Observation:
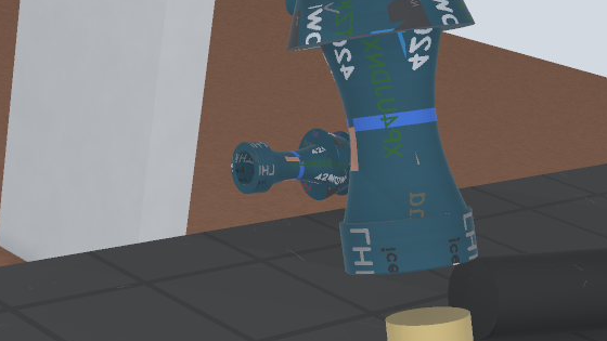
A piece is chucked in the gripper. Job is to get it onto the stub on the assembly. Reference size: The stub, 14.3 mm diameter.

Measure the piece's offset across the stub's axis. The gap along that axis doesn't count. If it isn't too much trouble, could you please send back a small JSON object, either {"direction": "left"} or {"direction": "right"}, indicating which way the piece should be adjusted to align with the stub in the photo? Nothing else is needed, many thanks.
{"direction": "right"}

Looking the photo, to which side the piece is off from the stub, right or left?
Left

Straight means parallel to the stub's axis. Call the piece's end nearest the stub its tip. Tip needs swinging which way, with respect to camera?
Away from the camera.

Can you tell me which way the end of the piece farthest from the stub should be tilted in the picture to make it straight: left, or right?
Right

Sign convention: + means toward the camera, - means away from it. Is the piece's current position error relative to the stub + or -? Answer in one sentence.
The error is -.

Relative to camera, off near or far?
Far
